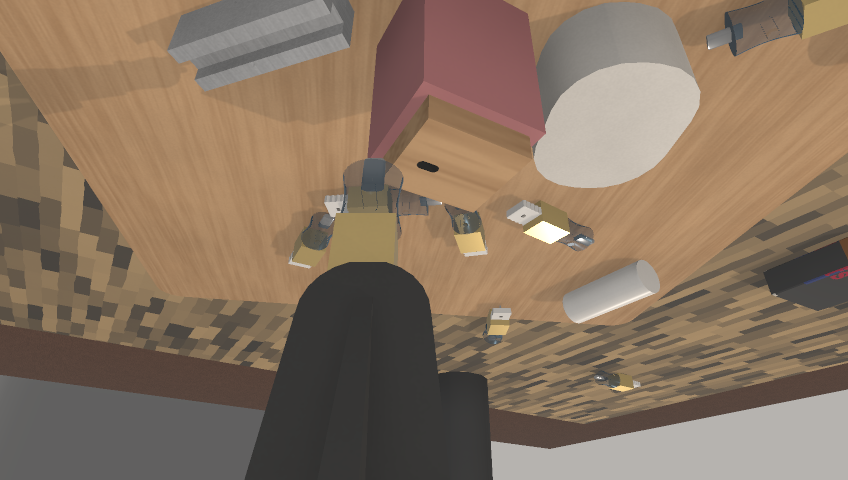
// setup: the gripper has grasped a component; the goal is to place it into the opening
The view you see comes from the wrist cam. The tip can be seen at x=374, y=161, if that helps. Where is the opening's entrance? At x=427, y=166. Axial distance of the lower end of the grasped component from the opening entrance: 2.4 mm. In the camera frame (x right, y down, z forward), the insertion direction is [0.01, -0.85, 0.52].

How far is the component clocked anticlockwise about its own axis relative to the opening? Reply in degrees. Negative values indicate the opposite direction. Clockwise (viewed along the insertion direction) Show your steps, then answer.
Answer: Across its tip, its midline runs from x=364, y=161 to x=385, y=161
Matched to the opening, that would run from x=365, y=157 to x=384, y=165
So it's rolled about 28° anticlockwise
So: 28
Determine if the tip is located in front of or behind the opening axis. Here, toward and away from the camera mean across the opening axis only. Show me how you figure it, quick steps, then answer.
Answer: Tip at x=374, y=161, opening at x=427, y=166
Gap along the axis ≈ 2.4 mm
Pushed straight in, it lands at x=375, y=153
Its miss has a component of 10.4 px toward the viewer
Scale that way ≈ 2.61 px/mm
Offset = 10.4 / 2.61 = 4.0 mm
So: in front
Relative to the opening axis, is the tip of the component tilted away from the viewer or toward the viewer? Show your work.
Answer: Tip at x=374, y=161
20 mm back along its center line: x=369, y=221
If it were straight, that would be at x=369, y=231
The difference has a component of 8.3 px toward the viewer
At about 2.46 px/mm, that's 8.3 / 2.46 = 3.4 mm
Its rear end leans asin(3.4 / 20) = 10° that way, so its tip points away from the viewer
So: away
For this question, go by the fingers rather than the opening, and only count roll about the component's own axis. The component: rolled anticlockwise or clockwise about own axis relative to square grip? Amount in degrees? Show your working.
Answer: Across its tip, its midline runs from x=364, y=161 to x=385, y=161
Square in the fingers, that would run from x=364, y=161 to x=385, y=161
So it's rolled about 0°
So: 0 degrees
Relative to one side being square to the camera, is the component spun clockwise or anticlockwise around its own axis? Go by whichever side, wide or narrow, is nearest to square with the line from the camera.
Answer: anticlockwise
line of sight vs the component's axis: 41 degrees
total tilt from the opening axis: 10 degrees
